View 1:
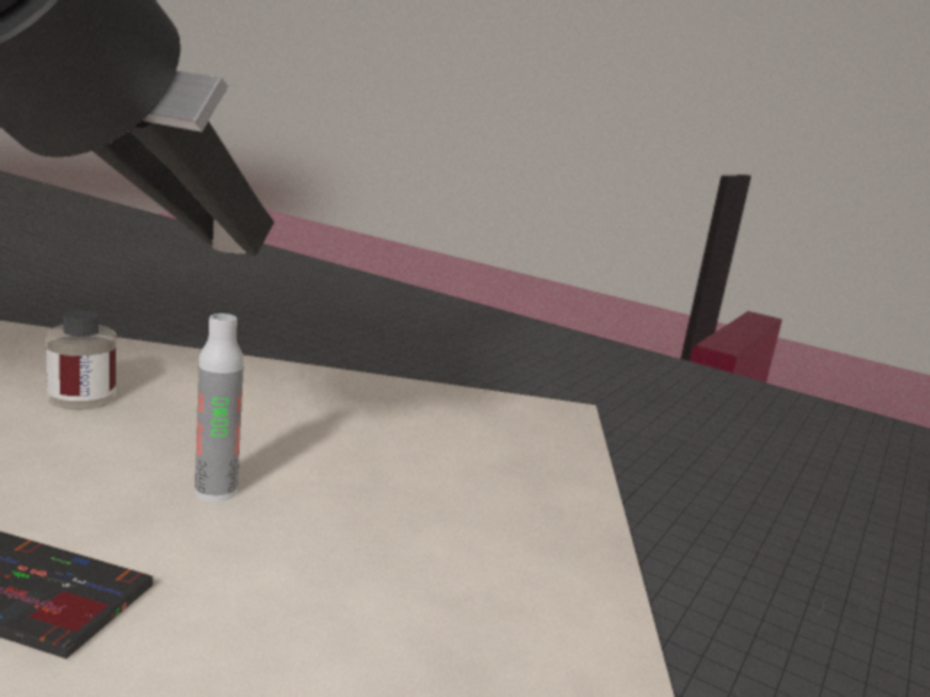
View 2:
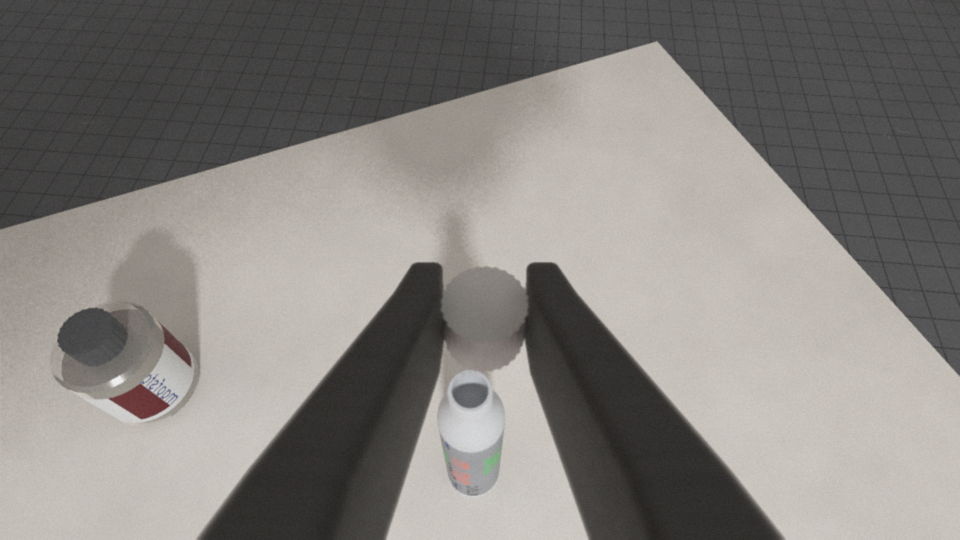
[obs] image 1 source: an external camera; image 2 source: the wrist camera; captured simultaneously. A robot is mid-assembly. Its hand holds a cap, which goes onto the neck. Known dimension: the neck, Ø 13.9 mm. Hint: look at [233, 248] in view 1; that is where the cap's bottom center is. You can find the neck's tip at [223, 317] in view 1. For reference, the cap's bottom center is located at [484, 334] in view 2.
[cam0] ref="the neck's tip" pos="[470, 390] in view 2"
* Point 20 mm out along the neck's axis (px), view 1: [224, 281]
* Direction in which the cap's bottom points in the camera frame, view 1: [-0.13, 0.95, 0.30]
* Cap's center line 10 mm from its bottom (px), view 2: [484, 316]
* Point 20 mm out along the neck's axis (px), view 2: [469, 365]
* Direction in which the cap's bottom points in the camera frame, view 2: [0.00, 0.53, 0.85]
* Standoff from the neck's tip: 38.1 mm
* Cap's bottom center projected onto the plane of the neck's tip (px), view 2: [483, 388]
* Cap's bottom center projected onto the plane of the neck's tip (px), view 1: [230, 318]
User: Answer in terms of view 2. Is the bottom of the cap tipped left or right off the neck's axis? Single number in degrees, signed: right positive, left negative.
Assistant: 0
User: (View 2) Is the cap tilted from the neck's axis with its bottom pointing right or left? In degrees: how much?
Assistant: 0°
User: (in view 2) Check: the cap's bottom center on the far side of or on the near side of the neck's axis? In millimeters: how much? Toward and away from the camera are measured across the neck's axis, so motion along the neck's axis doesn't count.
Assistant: 0.5 mm to the far side
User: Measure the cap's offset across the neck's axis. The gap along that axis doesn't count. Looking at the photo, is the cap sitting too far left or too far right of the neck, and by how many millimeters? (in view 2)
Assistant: Too far right, 4.1 mm
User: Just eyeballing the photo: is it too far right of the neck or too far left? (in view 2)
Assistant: It's too far right.
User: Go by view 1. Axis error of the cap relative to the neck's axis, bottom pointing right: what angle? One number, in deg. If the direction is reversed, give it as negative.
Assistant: 0
